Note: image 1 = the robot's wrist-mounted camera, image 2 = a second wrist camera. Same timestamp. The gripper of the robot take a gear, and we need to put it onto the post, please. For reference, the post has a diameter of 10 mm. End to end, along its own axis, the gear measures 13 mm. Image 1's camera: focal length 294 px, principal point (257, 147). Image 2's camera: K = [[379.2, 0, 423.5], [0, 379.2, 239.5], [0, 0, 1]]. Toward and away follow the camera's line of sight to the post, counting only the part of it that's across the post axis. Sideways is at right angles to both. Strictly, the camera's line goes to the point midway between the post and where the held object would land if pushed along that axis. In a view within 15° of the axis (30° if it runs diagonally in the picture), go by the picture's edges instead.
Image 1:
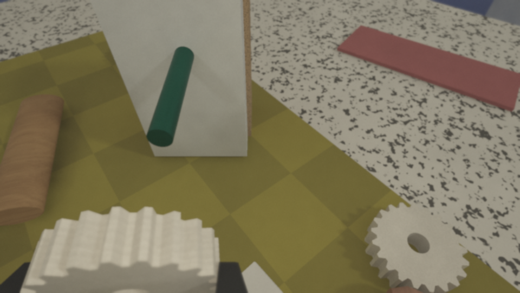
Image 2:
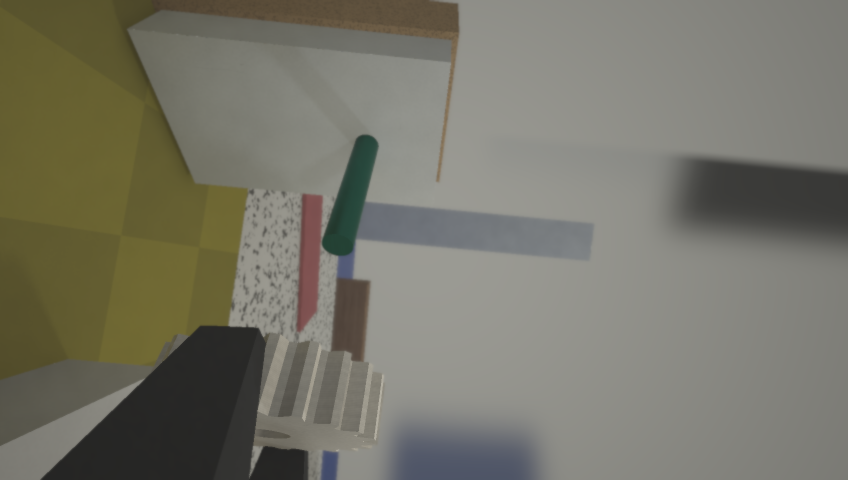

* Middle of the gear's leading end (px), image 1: (136, 248)
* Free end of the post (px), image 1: (159, 138)
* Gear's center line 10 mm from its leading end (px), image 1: (131, 283)
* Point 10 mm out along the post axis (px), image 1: (153, 159)
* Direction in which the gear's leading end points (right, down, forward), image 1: [-0.14, -0.75, 0.65]
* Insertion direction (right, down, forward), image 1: [0.00, -0.76, 0.65]
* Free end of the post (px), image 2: (337, 245)
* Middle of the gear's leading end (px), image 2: (281, 371)
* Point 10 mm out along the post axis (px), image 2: (330, 270)
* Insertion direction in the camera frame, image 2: [0.05, -0.72, 0.70]
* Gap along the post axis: 40.9 mm
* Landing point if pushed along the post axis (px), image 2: (322, 245)
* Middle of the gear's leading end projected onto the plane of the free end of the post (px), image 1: (164, 146)

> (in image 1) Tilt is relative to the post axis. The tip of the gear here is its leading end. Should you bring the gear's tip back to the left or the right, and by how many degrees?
The right, 7°

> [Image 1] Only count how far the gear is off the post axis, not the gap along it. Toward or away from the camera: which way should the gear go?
Toward the camera

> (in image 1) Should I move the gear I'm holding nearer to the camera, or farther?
I should move it nearer.
